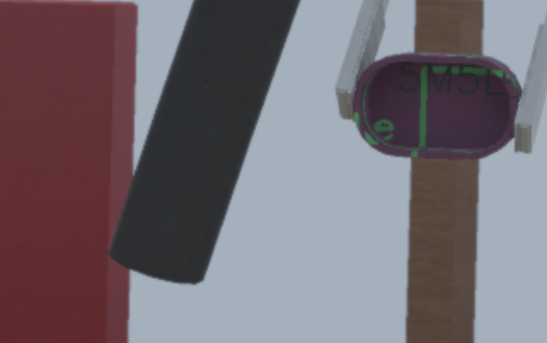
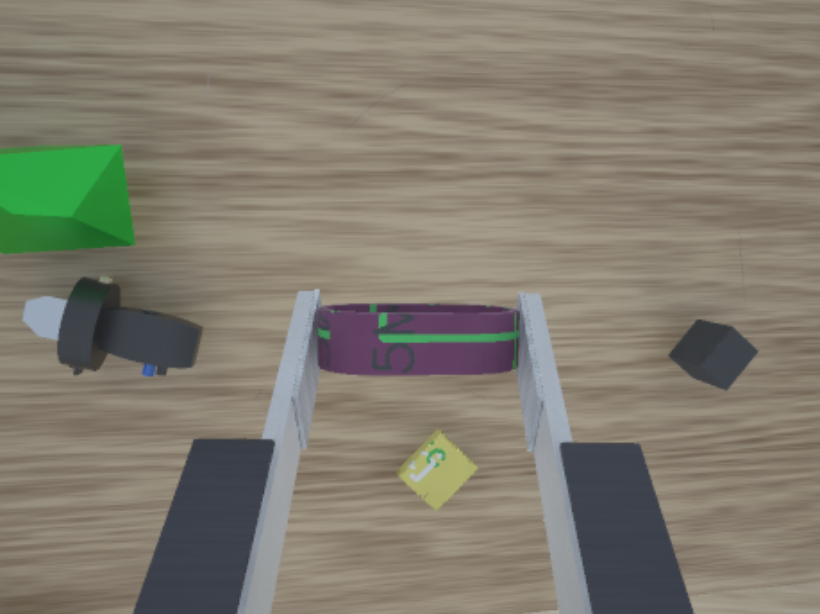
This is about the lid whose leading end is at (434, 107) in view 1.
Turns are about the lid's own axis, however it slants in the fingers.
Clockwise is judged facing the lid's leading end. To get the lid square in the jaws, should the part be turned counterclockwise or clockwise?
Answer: clockwise
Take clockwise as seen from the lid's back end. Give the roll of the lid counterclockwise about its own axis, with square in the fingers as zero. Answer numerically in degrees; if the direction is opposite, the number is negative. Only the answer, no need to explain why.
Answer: -9
